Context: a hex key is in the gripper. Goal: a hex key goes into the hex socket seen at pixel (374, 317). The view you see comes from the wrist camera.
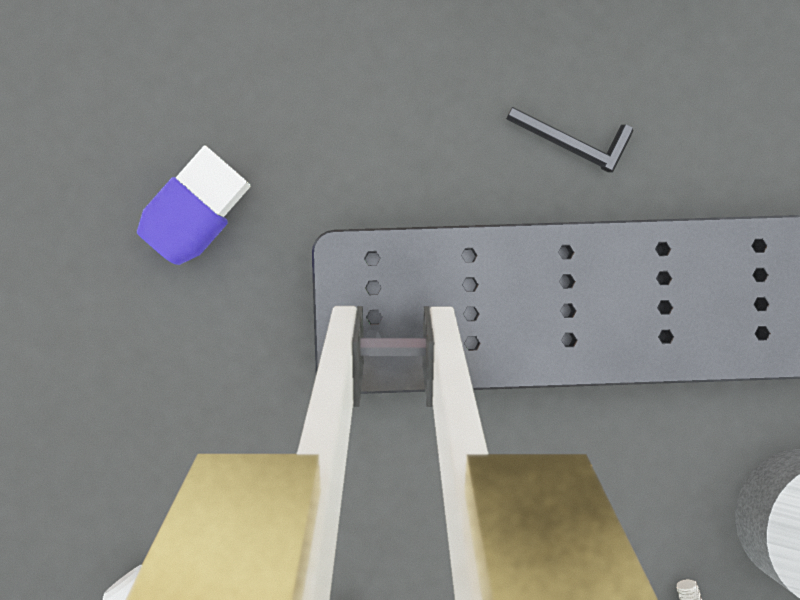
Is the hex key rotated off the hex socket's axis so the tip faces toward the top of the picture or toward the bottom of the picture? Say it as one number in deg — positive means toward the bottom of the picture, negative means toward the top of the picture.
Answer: -0.7

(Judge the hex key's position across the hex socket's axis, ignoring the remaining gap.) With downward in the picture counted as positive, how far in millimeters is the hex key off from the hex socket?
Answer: +5.1 mm

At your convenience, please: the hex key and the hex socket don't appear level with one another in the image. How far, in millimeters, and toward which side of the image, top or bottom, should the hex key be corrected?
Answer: Toward the top, 5.1 mm
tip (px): (373, 336)
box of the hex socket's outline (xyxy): [366, 310, 381, 324]
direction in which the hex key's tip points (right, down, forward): [-0.03, -0.01, 1.00]
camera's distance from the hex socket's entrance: 18.1 cm

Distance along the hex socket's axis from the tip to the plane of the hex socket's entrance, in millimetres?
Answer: Unclear when looking along the axis: roughly 5 to 24 mm. A side view would settle it.
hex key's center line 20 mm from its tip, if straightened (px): (370, 341)
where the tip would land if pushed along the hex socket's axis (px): (374, 334)
